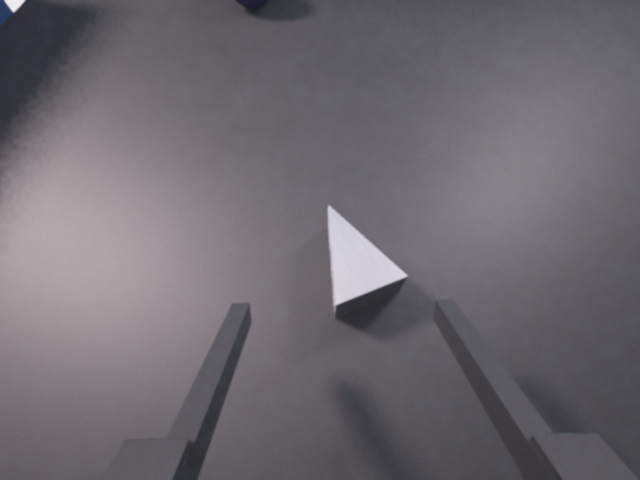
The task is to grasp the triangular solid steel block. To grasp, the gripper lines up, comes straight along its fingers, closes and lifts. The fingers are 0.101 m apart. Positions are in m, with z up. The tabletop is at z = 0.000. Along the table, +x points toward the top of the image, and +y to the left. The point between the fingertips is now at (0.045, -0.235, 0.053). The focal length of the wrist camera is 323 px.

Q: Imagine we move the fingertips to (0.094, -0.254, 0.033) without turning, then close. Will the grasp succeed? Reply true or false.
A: false

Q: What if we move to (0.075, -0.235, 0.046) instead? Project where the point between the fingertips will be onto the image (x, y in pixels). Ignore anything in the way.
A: (340, 265)

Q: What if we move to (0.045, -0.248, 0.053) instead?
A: (365, 309)

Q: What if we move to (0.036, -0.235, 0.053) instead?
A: (342, 325)

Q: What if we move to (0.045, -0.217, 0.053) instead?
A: (311, 309)

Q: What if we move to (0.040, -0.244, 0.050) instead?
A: (359, 319)

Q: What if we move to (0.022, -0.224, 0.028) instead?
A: (324, 361)

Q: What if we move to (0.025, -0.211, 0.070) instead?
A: (295, 338)

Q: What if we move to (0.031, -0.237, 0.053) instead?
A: (347, 334)
